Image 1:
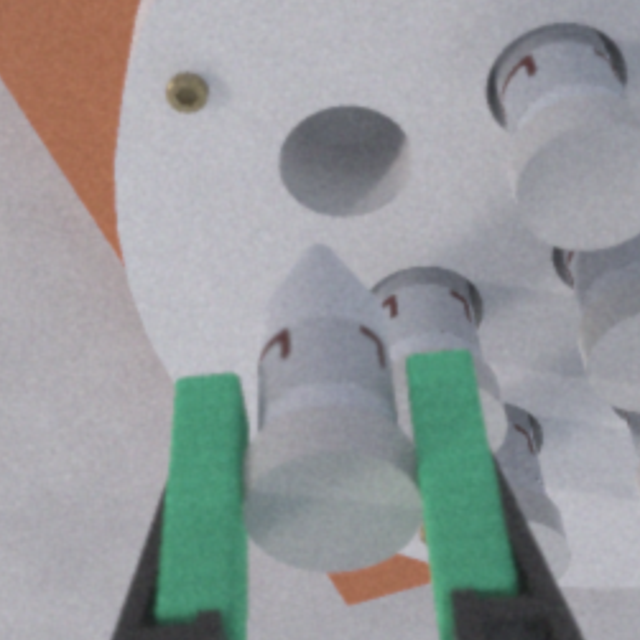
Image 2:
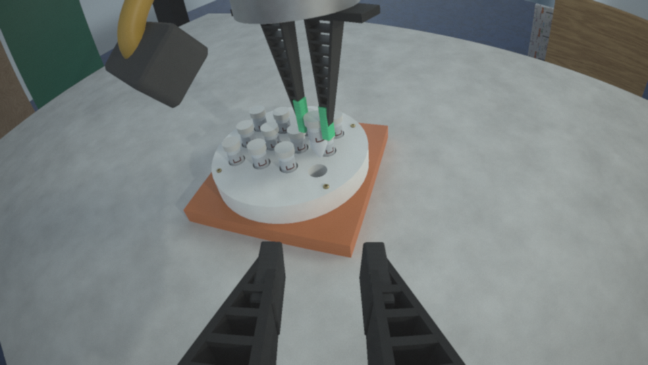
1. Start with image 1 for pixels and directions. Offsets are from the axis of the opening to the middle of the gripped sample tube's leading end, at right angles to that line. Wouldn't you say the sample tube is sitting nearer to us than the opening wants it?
No
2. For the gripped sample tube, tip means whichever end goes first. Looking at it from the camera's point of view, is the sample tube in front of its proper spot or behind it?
behind
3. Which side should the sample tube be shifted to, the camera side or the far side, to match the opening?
The camera side, 2.0 mm.
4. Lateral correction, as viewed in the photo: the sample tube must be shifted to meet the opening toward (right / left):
Right
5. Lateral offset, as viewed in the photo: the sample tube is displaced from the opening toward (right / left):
Left
